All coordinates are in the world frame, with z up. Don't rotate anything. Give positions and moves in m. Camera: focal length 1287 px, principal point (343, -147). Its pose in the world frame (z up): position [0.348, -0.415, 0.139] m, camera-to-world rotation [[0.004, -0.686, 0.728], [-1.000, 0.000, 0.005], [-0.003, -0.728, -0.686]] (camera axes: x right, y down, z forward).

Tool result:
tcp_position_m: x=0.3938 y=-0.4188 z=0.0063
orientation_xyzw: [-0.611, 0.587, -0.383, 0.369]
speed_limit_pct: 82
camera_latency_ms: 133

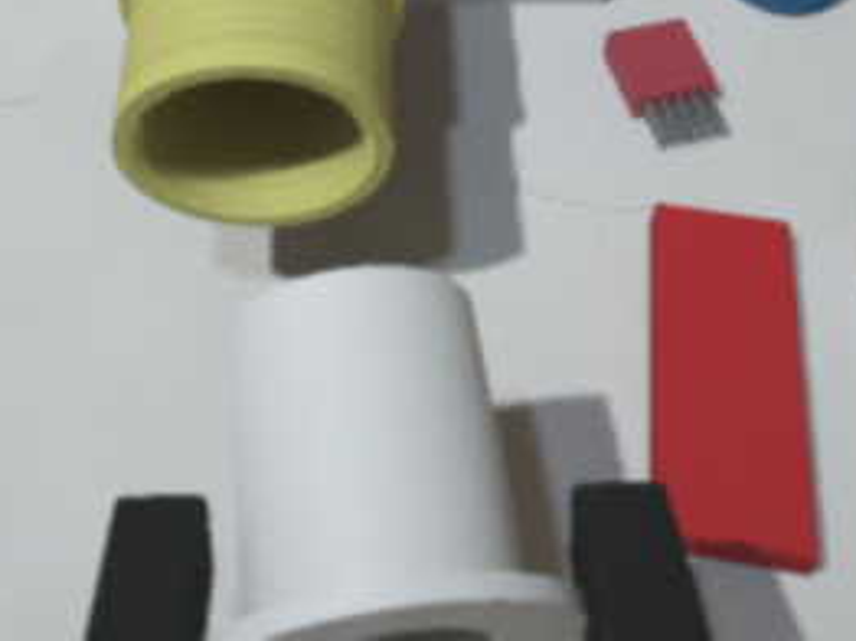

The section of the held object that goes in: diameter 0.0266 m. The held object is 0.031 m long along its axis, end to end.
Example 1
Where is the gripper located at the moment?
x=0.3938 y=-0.4188 z=0.0063

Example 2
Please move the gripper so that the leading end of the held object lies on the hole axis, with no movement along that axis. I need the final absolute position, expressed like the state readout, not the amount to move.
x=0.3938 y=-0.4070 z=0.0039

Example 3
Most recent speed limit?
82%
